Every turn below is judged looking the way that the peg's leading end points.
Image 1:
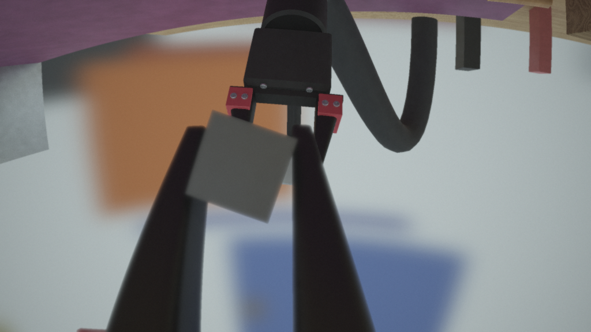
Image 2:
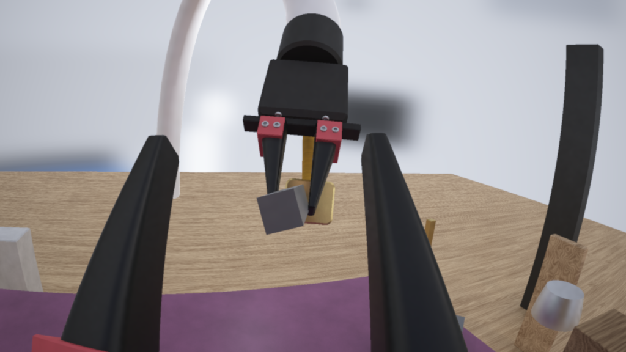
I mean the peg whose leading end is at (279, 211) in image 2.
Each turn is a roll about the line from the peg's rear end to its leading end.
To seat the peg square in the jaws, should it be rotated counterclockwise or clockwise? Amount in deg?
19° counterclockwise
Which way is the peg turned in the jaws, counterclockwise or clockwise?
Clockwise
